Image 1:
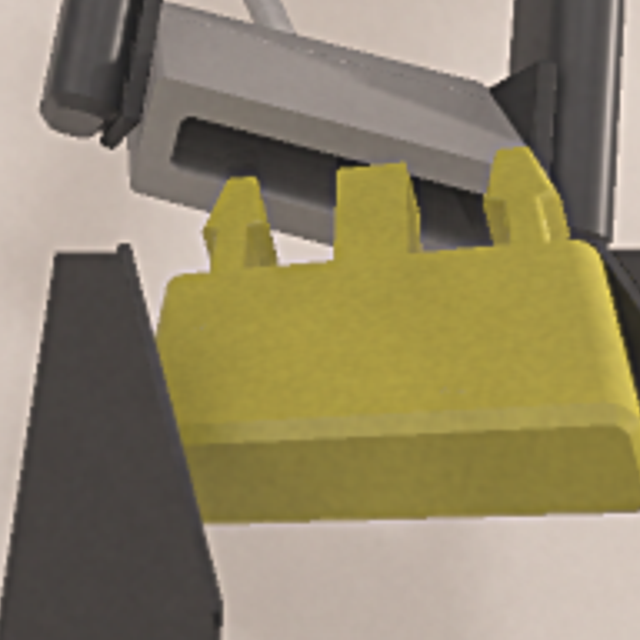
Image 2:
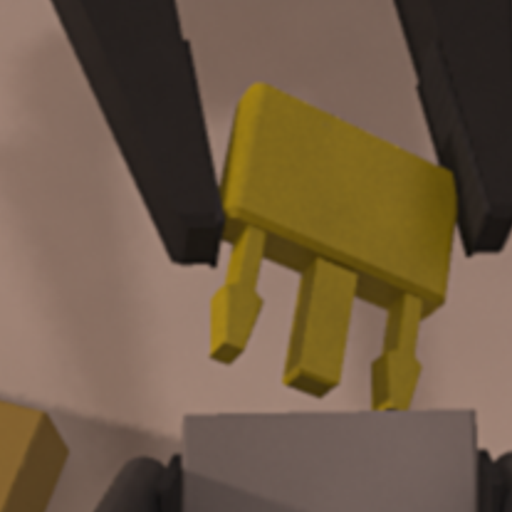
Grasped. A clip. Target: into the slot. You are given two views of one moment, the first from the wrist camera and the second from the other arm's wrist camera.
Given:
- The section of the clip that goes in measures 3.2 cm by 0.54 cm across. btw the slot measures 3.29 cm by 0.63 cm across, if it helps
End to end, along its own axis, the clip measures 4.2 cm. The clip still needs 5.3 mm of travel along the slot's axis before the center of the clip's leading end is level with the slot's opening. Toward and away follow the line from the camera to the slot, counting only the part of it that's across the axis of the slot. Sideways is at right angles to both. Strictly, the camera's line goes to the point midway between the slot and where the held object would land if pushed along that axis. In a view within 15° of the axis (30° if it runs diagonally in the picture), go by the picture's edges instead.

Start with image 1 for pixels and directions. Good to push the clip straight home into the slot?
Not yet. Tilt the clip's tail end 11 degrees right, pivoting on its leading end. Roll it 28 degrees clockwise, as seen from its tail end. Shift the clip 4 mm left and 1 mm farther from the camera. Then slide it straight in.

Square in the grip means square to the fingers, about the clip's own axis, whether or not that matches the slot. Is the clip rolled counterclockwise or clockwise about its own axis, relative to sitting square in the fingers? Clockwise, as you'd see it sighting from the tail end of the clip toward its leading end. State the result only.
counterclockwise
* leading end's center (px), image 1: [378, 188]
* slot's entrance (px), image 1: [335, 185]
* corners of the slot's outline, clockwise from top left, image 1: [182, 113], [510, 201], [492, 258], [167, 169]
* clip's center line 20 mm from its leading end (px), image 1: [378, 303]
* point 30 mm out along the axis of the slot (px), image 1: [394, 346]
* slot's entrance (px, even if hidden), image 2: [328, 429]
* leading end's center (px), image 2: [310, 386]
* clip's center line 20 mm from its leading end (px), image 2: [330, 265]
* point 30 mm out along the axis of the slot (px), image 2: [326, 236]
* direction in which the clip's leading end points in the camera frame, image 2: [-0.16, 0.92, -0.37]
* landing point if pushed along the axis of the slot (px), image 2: [310, 421]
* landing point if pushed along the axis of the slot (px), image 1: [368, 165]
